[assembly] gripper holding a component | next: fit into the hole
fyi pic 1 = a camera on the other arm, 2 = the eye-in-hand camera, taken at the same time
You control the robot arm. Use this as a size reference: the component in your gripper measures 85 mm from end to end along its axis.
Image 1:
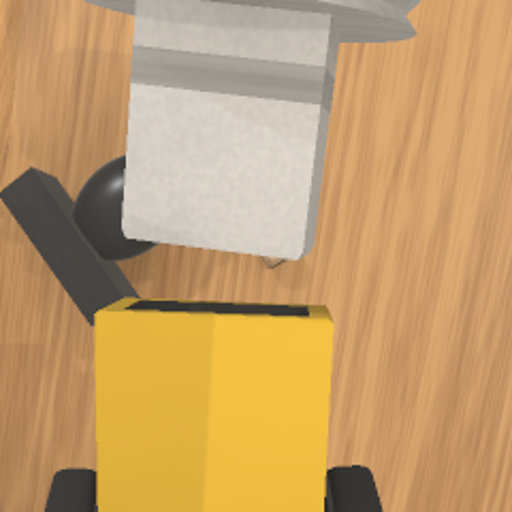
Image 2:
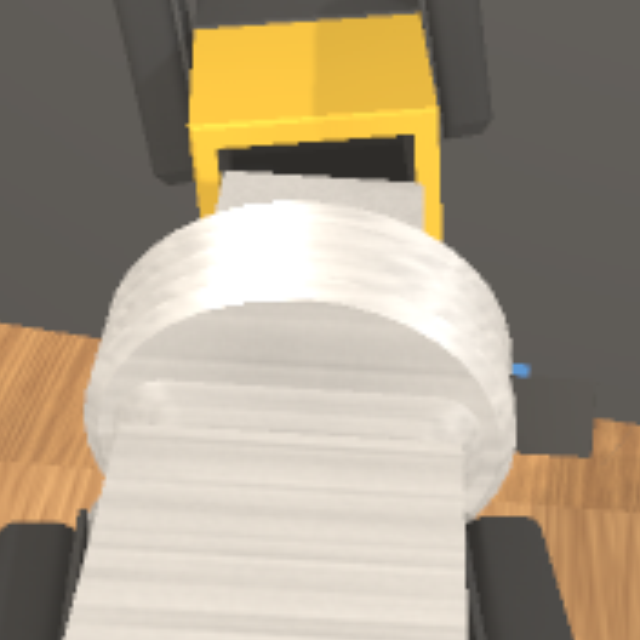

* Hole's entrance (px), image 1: (220, 307)
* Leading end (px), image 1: (221, 246)
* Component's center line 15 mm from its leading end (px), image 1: (233, 110)
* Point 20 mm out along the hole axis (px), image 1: (223, 130)
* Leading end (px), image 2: (322, 228)
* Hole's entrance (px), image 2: (319, 197)
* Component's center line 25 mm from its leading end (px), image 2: (308, 352)
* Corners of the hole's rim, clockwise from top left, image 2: (216, 148), (413, 134), (418, 243), (229, 257)
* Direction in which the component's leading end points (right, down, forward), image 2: [0.02, -0.62, 0.78]
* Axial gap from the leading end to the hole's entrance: 7.1 mm
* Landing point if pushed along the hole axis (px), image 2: (320, 197)
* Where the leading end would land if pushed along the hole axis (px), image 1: (219, 307)

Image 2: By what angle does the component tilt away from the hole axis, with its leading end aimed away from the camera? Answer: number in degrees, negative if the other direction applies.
2

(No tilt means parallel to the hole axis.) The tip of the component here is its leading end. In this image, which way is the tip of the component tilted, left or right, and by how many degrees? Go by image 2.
Right, 5 degrees

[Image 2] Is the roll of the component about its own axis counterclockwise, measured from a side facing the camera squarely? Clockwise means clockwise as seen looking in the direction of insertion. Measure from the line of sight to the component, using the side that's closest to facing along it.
Yes

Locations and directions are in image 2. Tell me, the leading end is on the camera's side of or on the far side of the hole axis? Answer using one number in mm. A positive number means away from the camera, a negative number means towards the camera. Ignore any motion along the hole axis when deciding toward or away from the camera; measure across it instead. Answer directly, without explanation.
0.0

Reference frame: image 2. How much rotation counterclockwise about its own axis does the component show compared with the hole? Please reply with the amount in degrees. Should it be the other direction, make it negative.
-6

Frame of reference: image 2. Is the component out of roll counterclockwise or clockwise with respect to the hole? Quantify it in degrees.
6° clockwise

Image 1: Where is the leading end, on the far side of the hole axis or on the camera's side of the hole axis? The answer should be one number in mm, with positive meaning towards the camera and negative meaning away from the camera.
0.0

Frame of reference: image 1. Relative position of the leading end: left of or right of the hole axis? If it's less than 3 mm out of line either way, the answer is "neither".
neither

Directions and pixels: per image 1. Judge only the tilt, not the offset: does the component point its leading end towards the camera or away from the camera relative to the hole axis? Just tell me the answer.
Away

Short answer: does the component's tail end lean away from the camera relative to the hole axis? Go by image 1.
No
